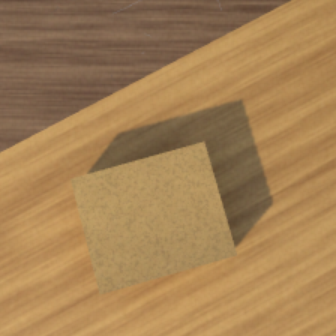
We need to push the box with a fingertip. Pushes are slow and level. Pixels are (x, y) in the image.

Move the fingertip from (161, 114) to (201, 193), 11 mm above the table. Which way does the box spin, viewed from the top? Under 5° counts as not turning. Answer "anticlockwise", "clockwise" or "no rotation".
clockwise
